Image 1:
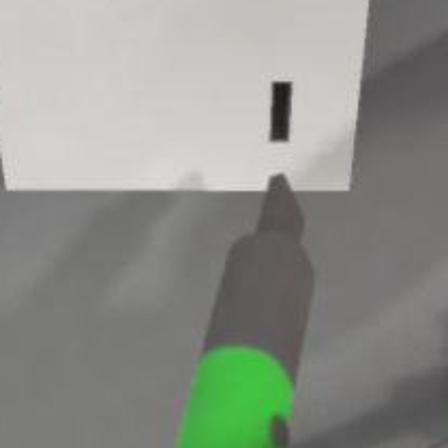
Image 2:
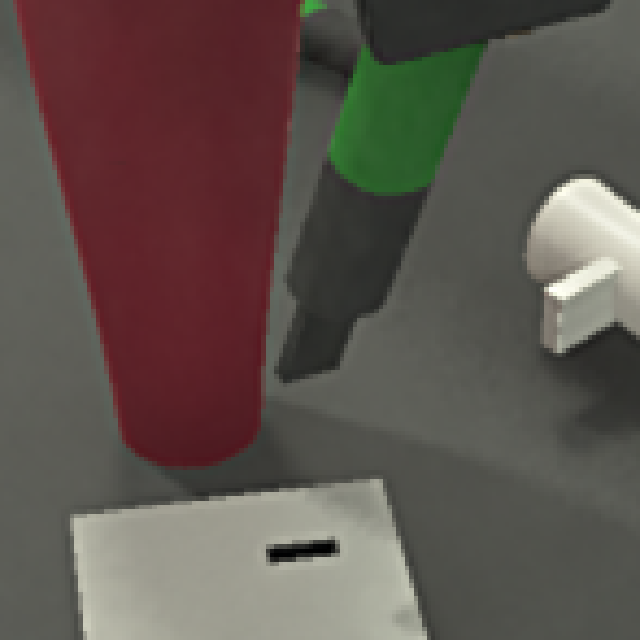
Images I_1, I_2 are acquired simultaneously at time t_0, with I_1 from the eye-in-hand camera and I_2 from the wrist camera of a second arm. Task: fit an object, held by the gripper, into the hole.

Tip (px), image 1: (288, 197)
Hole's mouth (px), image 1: (280, 112)
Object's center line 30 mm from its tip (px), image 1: (246, 377)
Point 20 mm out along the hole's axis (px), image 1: (281, 167)
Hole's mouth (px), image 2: (302, 550)
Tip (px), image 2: (305, 371)
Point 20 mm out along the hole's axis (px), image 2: (300, 424)
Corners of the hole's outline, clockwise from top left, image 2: (267, 548), (334, 539), (337, 553), (270, 561)
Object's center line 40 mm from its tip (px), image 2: (408, 90)
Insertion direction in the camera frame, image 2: [0.03, 0.67, 0.74]
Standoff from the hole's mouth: 27 mm
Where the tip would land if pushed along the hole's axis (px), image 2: (308, 545)
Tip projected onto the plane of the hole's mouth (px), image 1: (286, 118)

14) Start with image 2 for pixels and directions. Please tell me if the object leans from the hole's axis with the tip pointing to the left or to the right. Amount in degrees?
Left, 15°

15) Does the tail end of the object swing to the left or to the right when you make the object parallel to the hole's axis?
Left

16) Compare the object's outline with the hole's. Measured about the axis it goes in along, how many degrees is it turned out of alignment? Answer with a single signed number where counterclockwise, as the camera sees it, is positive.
+23 degrees

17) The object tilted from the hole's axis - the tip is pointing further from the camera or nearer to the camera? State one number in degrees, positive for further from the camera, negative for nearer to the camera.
6

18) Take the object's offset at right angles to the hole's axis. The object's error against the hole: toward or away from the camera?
Away

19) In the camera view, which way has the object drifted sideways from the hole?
To the right
